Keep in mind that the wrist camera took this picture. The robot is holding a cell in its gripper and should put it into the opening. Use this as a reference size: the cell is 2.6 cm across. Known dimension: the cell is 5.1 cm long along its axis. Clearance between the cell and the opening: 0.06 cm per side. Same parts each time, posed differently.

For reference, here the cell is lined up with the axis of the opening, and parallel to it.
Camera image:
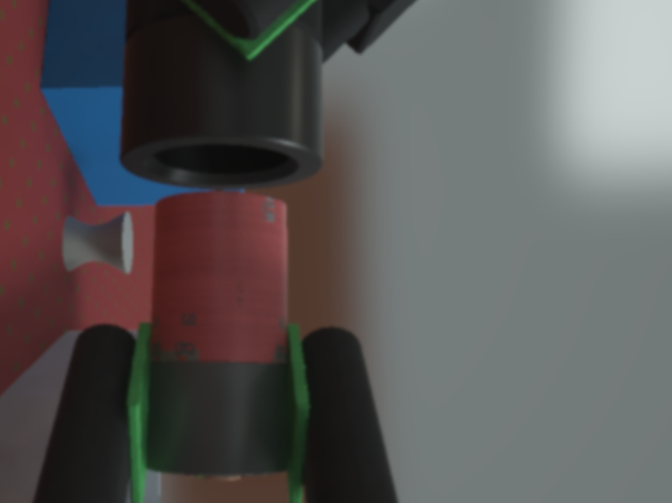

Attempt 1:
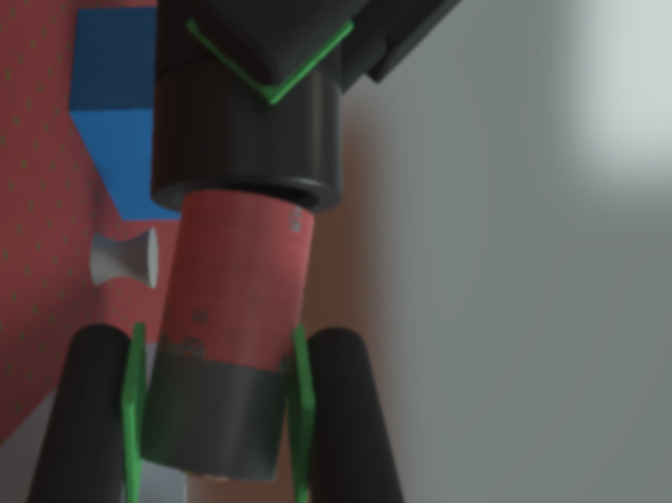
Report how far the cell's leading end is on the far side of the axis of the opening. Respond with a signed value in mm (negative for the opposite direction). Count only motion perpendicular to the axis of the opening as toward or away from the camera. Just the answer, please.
-11
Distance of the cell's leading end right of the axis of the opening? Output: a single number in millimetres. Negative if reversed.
1
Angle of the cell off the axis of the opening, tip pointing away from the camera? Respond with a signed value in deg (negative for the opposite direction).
0
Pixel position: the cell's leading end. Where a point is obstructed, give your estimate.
(249, 207)
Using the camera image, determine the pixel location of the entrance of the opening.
(246, 200)
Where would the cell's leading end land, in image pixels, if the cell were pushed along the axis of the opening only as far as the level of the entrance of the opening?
(249, 188)
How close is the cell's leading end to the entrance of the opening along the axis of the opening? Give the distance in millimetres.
4 mm

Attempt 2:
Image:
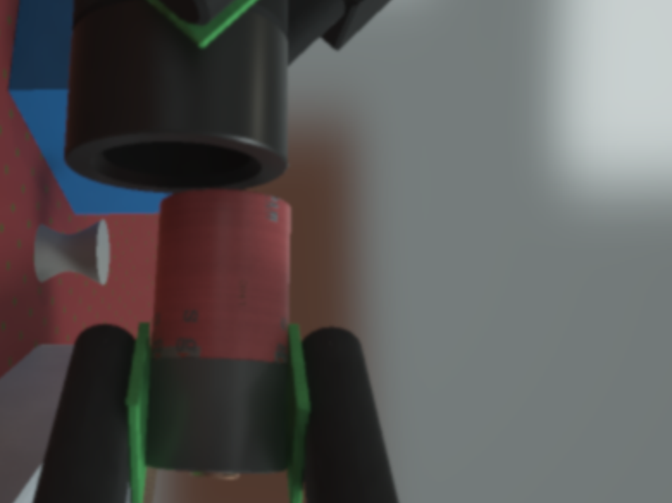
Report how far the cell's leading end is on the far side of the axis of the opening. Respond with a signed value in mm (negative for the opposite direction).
15
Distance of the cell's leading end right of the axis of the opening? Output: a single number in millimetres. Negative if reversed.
9
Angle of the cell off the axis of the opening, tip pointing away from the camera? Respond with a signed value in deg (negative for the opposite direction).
1
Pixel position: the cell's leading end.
(225, 205)
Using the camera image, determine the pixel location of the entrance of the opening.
(176, 167)
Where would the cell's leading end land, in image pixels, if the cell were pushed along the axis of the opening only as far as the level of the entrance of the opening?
(225, 189)
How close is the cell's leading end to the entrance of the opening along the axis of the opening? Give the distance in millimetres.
3 mm

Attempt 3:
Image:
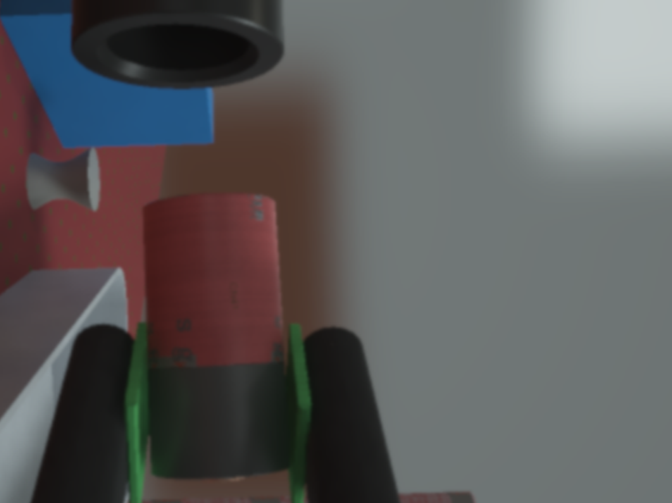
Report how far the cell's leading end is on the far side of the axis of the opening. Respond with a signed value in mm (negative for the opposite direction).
10
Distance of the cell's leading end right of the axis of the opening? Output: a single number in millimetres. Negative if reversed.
6
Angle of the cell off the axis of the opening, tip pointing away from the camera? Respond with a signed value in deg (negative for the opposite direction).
0
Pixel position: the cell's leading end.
(208, 204)
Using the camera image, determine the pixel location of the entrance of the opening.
(178, 55)
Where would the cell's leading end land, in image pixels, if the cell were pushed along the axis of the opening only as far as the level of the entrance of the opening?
(208, 73)
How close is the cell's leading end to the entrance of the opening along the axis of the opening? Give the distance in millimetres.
27 mm

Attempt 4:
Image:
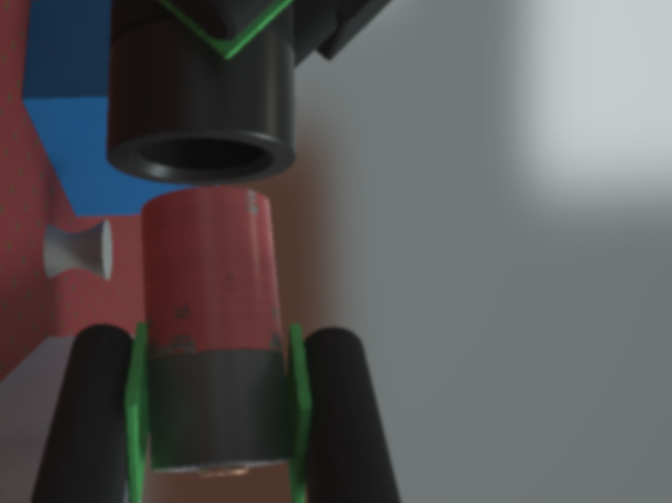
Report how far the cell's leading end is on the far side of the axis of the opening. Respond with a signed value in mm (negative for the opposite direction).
-7
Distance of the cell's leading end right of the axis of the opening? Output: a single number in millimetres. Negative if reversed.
1
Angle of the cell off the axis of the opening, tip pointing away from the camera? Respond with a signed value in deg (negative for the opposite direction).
5
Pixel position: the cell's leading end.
(204, 207)
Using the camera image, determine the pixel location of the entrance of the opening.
(201, 161)
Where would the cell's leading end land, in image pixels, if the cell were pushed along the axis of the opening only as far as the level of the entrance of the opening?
(204, 150)
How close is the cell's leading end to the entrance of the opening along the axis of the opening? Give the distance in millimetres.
12 mm

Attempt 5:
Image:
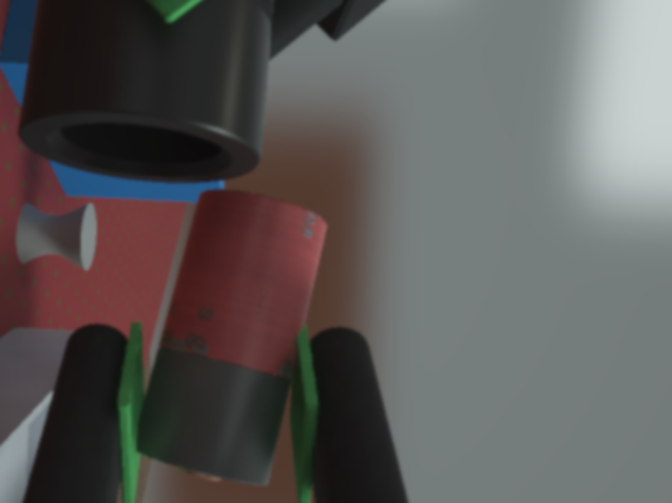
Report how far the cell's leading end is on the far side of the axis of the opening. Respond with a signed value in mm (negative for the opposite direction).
26
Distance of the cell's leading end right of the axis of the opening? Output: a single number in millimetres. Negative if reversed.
23
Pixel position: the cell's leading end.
(262, 209)
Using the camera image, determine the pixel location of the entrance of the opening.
(140, 152)
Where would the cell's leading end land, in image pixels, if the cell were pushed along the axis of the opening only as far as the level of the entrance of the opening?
(263, 199)
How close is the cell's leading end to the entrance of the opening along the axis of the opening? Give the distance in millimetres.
2 mm

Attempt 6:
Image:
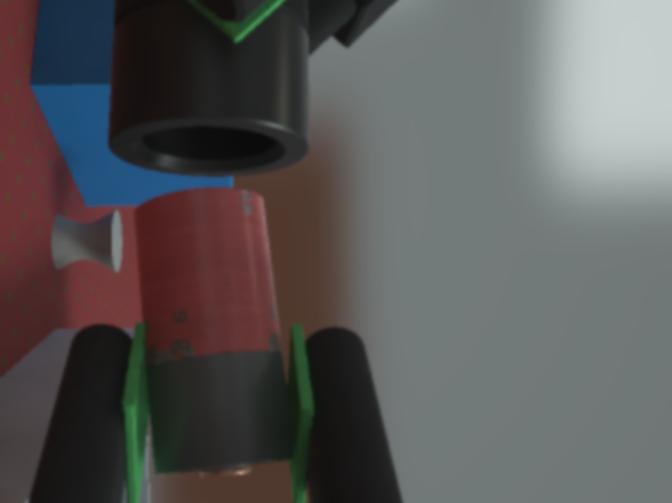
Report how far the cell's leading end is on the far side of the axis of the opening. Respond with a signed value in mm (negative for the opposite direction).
2
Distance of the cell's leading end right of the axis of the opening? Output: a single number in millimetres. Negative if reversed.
-2
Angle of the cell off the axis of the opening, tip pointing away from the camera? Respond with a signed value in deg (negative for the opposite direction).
4
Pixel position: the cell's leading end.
(198, 206)
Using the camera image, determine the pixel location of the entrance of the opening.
(208, 150)
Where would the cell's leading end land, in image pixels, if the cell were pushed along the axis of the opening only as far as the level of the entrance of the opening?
(199, 153)
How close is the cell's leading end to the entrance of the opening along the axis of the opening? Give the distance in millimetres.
11 mm

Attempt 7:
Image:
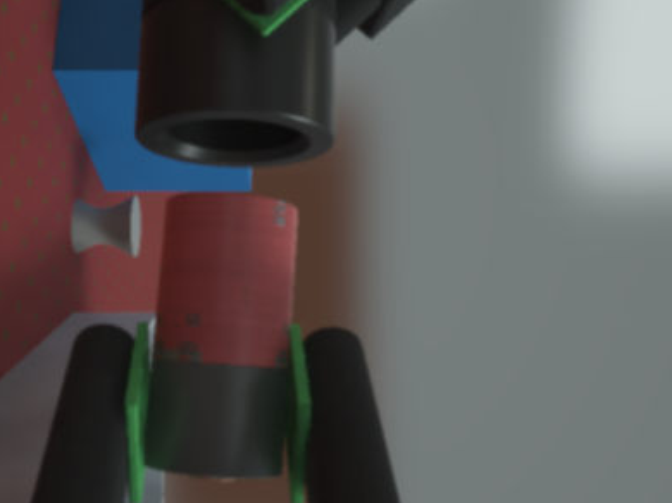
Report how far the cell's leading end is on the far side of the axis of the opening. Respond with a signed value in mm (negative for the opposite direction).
-2
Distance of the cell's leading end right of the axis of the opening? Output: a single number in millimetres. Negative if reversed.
0
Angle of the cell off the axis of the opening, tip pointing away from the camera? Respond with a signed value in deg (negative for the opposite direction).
-1
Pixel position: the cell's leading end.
(231, 205)
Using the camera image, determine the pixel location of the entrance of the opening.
(234, 142)
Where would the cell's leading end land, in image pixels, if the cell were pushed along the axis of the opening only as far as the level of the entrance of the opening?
(234, 139)
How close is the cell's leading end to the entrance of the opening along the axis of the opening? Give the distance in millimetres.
14 mm
